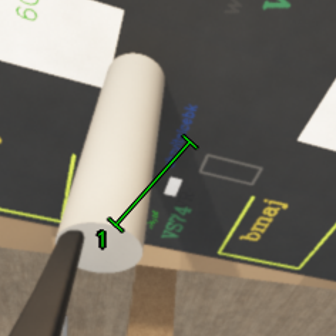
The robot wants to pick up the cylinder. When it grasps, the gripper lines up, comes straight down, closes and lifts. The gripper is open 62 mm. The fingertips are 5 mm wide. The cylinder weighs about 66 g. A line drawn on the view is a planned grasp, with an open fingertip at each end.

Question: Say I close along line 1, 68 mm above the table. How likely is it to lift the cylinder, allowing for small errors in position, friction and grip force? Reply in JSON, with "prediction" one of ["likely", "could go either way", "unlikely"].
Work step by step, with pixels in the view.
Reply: Open fingertips: (115, 224) and (189, 141)
Way in: clear.
The fingers overlap it by 38 mm from their tips.
They meet a corner or a slope.
That's too steep for friction to hold.
Answer: {"prediction": "unlikely"}
